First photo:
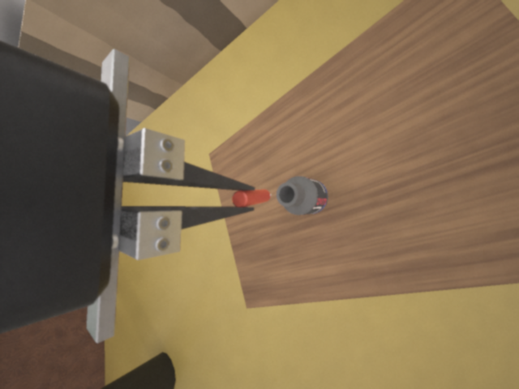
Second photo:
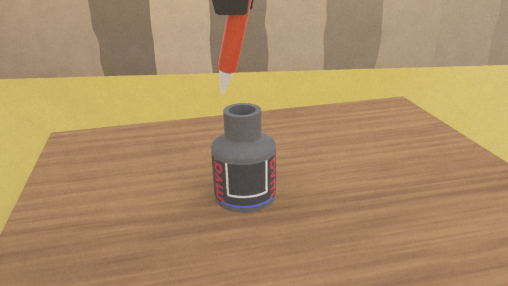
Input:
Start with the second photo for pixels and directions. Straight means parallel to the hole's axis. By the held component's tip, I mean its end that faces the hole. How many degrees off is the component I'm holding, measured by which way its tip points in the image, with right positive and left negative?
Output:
-13°
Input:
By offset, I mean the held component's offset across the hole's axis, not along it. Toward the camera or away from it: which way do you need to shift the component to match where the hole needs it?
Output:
Toward
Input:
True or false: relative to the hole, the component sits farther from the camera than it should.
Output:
True
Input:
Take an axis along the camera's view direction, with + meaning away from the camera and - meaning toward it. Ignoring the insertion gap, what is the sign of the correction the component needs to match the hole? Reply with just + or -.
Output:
-
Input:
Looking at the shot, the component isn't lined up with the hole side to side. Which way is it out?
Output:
Left
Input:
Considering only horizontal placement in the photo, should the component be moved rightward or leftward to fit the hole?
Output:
It should be moved rightward.
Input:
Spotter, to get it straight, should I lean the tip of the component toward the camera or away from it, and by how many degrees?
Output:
Toward the camera, 8°
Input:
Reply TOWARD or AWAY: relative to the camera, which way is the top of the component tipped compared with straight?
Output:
TOWARD
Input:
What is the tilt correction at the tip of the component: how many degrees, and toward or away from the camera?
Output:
8° toward the camera
